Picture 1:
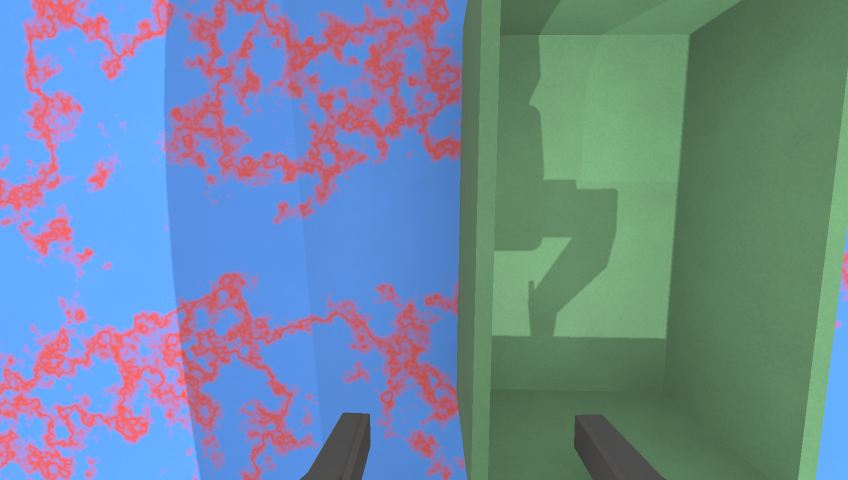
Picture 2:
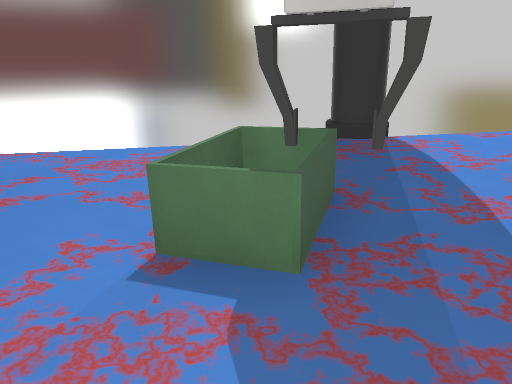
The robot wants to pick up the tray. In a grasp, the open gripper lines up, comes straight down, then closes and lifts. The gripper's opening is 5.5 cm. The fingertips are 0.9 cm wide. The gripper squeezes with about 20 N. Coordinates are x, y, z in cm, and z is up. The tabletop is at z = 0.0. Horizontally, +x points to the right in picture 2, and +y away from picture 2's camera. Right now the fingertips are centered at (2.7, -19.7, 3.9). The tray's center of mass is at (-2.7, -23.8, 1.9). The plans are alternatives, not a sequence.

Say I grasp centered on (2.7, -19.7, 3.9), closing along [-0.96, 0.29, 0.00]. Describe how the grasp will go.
It's held firmly, and lifts cleanly.

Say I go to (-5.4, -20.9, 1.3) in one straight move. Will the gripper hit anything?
Yes

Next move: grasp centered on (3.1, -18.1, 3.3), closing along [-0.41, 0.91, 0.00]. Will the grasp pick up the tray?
No

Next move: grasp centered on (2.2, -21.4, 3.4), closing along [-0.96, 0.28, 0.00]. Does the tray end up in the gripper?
Yes

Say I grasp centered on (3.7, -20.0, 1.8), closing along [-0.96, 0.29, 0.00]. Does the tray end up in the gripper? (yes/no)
yes

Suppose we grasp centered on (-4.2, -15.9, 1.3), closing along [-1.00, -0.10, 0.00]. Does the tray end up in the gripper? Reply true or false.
false

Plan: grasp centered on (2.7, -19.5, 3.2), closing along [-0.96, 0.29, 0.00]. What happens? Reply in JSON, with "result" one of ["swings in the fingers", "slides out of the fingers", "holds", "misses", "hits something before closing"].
{"result": "holds"}

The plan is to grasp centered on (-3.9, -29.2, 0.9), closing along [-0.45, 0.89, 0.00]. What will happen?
It's held firmly, and lifts cleanly.

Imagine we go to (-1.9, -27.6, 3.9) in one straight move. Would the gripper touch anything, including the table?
No

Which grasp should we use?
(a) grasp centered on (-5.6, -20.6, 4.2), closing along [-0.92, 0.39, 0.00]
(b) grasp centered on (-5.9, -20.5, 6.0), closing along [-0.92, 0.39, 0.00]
(a)
